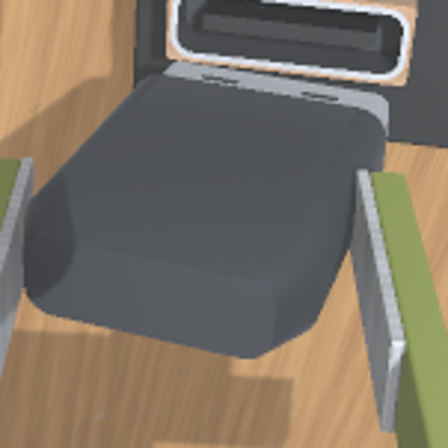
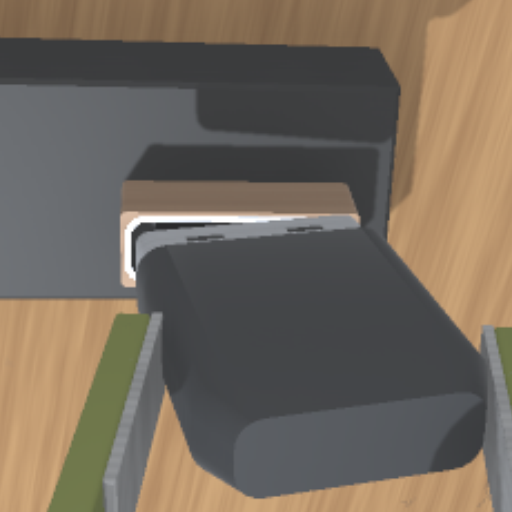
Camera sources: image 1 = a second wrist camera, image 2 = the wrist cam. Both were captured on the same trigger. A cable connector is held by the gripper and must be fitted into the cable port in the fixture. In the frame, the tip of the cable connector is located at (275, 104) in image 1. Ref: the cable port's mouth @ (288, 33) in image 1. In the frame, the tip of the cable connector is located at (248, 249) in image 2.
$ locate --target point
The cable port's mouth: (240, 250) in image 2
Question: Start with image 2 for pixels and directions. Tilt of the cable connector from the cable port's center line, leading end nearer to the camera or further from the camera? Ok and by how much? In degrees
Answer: 1 degree nearer
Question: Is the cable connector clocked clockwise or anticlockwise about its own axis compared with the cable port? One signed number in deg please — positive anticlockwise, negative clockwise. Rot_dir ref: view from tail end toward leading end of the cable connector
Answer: 2
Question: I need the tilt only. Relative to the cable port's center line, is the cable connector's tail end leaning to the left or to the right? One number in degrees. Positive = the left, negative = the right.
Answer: -10
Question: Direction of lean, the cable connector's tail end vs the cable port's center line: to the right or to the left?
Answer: Right
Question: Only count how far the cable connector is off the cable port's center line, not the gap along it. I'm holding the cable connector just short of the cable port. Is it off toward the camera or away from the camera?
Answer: It's off toward the camera.
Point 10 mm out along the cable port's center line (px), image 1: (280, 65)
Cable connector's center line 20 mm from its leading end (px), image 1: (224, 179)
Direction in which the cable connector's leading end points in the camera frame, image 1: [0.31, -0.43, 0.85]
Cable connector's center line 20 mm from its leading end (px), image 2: (293, 325)
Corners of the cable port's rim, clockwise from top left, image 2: (130, 221), (349, 222), (345, 278), (131, 278)
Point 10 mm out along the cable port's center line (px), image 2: (245, 285)
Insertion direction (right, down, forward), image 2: [-0.13, -0.46, 0.88]
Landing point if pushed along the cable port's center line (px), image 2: (242, 215)
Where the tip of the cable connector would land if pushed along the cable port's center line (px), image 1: (283, 69)
